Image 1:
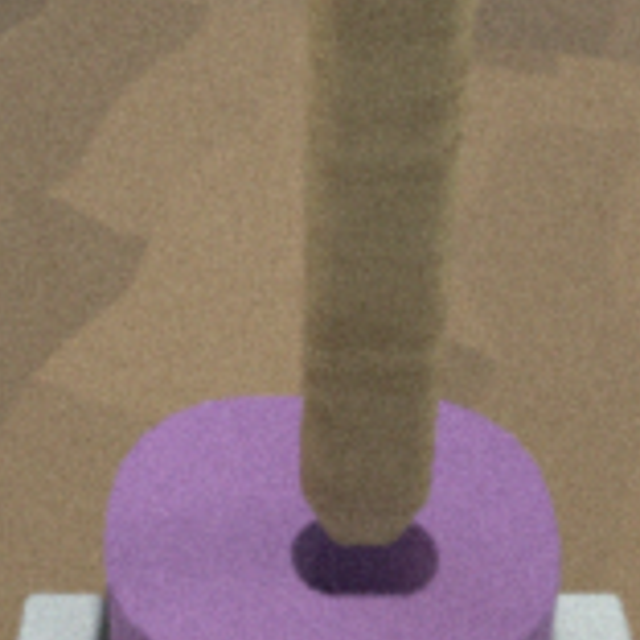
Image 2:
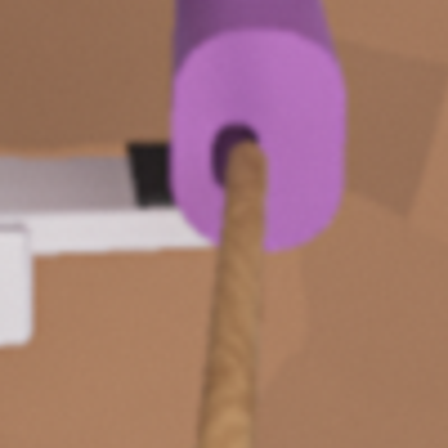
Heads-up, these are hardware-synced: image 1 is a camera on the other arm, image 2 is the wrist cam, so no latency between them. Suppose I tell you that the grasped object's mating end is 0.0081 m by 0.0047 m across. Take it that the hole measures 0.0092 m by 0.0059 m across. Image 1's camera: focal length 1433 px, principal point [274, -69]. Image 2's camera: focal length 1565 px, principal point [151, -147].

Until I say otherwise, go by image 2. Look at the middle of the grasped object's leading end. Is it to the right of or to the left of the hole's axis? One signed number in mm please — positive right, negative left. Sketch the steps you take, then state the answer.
Leading end at [249, 160], hole at [235, 157]
Gap along the axis ≈ 0.8 mm
Pushed straight in, it lands at [249, 157]
Its miss has a component of 13.1 px right
Scale that way ≈ 8.32 px/mm
Offset = 13.1 / 8.32 = 1.6 mm
Answer: +1.6

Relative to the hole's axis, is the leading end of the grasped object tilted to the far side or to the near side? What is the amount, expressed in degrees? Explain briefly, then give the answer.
If it were straight, the grasped object would be seen about 25° from end-on
It's seen about 24° from end-on
Its back end leans 25 - 24 = 1° to the near side, so its leading end points to the far side
Answer: 1° to the far side
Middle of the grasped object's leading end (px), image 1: [363, 524]
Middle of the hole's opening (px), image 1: [365, 555]
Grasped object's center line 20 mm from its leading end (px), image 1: [375, 299]
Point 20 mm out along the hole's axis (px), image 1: [376, 311]
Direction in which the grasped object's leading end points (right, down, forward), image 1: [0.00, 0.84, 0.55]
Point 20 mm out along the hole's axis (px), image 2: [242, 235]
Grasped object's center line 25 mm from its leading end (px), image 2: [241, 261]
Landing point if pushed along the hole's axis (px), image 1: [362, 533]

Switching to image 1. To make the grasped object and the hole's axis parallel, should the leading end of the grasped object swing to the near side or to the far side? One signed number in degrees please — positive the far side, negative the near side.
-4
